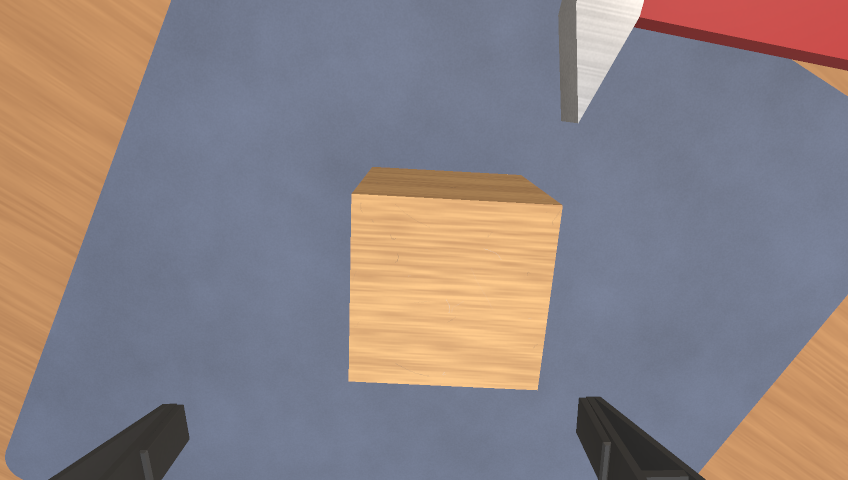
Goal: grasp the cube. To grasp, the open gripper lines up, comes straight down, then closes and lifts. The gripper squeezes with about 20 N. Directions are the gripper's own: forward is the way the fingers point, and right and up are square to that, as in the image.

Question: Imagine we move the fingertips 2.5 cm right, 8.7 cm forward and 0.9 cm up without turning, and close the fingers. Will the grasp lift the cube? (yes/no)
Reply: yes

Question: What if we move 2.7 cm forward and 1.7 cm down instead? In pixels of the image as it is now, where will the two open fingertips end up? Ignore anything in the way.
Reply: (240, 410) and (543, 405)

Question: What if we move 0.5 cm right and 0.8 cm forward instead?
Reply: (223, 398) and (585, 391)

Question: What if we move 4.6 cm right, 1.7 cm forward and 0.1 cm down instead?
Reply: (398, 379) and (735, 373)

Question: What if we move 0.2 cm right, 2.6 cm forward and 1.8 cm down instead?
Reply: (247, 415) and (551, 410)

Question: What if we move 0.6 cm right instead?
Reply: (213, 420) and (602, 414)

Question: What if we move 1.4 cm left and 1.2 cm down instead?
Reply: (134, 467) and (512, 460)

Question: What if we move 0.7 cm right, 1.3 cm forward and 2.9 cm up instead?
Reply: (227, 277) and (599, 270)

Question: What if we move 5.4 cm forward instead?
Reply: (264, 317) and (526, 312)
